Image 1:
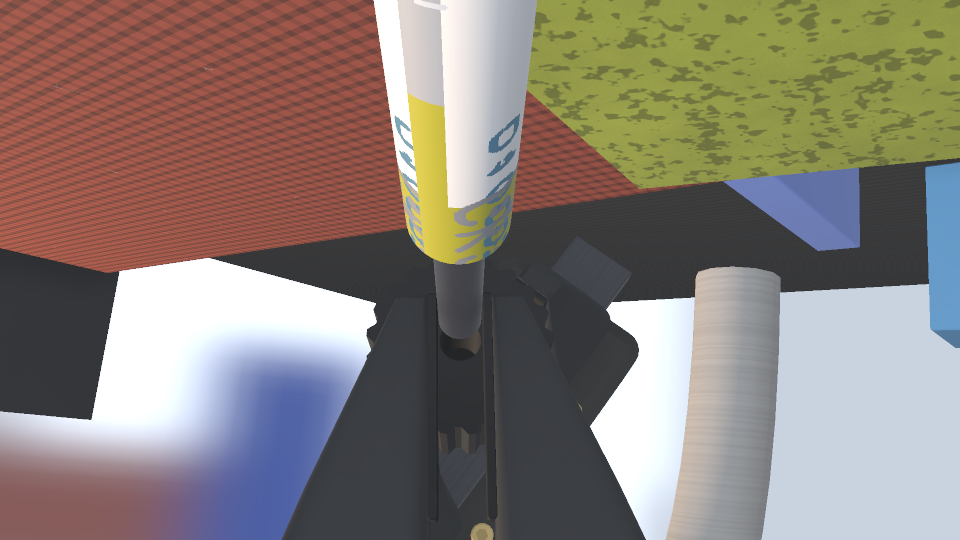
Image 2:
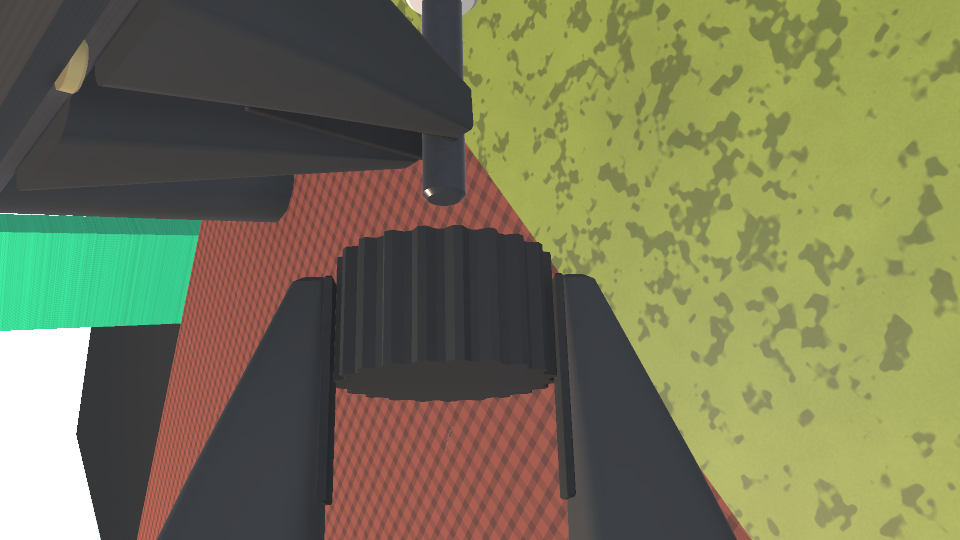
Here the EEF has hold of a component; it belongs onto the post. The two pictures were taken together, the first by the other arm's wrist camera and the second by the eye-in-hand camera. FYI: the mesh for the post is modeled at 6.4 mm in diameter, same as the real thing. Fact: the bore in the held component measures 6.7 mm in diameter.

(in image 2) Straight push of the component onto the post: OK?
Yes. It's lined up and straight, so slide it straight on.
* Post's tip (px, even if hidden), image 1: (459, 320)
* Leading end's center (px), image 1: (460, 340)
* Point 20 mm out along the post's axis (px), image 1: (460, 358)
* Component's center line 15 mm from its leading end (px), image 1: (460, 366)
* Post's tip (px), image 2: (444, 199)
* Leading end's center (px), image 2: (444, 263)
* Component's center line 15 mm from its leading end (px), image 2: (446, 366)
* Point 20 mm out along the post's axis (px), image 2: (445, 331)
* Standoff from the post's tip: 0.0101 m
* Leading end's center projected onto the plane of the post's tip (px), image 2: (444, 199)
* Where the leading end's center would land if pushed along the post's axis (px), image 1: (459, 320)
